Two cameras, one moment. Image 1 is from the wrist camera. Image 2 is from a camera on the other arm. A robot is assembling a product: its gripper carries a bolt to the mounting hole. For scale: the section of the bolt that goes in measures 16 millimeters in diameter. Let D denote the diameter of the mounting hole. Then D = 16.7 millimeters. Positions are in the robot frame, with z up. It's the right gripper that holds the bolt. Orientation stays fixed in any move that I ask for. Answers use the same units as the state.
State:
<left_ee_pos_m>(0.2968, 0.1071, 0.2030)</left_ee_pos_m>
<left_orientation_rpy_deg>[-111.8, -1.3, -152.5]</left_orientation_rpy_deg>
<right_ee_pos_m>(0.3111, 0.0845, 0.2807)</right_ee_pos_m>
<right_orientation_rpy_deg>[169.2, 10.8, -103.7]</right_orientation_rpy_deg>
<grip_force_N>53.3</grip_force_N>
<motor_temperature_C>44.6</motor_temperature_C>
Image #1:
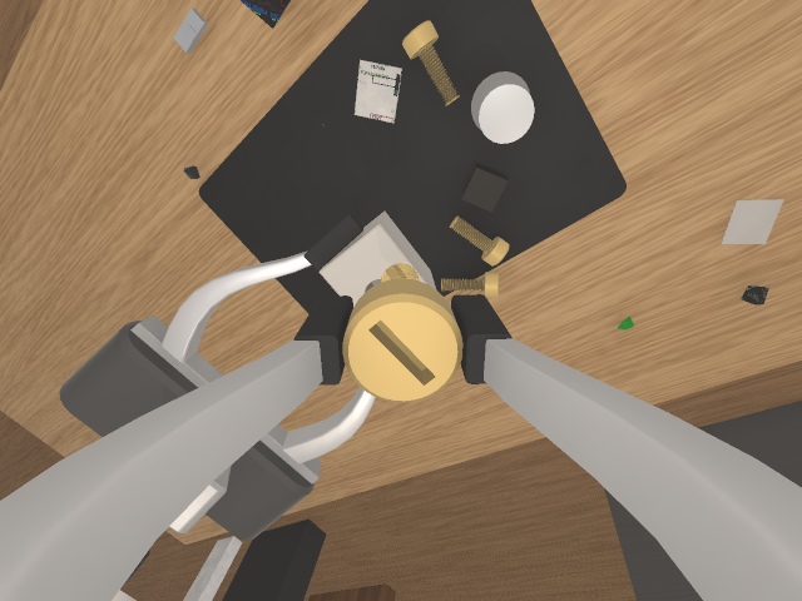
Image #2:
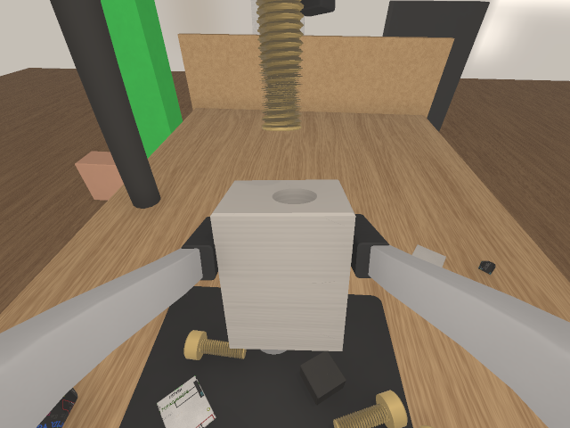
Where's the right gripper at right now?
(0.3111, 0.0845, 0.2807)
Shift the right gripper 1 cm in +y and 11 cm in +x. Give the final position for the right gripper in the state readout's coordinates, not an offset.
(0.4211, 0.0945, 0.2807)
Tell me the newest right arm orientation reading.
[169.2, 10.8, -103.7]
